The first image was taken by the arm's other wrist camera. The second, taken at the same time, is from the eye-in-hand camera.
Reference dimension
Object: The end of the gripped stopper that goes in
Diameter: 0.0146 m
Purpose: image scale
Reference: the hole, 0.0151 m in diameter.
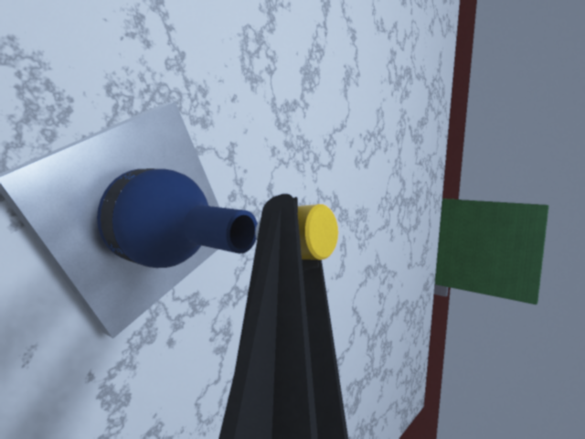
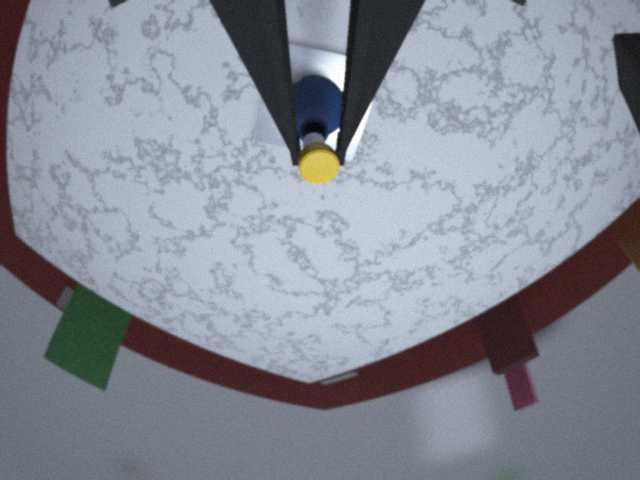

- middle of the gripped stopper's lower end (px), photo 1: (266, 233)
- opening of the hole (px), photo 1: (242, 232)
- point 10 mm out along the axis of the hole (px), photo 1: (259, 234)
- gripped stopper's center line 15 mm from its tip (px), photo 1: (294, 232)
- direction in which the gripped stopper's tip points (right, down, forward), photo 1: [-0.77, 0.04, 0.64]
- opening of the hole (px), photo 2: (314, 132)
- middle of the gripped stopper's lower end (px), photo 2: (313, 142)
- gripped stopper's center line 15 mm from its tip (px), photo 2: (316, 155)
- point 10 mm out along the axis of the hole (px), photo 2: (313, 138)
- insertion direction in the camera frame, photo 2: [-0.01, -0.68, 0.73]
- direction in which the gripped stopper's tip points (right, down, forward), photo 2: [-0.12, -0.73, 0.67]
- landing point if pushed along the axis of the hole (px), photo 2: (313, 135)
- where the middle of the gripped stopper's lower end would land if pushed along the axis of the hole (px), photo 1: (245, 229)
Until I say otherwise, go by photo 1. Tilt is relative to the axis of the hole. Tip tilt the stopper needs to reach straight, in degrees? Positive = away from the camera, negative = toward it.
-2.9°
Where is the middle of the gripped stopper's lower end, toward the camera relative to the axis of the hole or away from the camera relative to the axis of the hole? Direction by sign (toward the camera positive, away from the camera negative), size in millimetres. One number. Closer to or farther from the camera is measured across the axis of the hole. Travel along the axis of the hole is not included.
-1.1
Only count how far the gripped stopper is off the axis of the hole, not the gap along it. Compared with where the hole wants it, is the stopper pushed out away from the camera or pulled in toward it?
Pushed out
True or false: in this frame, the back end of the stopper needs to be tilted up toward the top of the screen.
False
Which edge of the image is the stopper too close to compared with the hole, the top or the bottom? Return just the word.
top
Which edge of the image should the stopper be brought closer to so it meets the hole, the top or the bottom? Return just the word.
bottom
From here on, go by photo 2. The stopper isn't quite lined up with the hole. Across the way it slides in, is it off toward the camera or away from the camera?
away
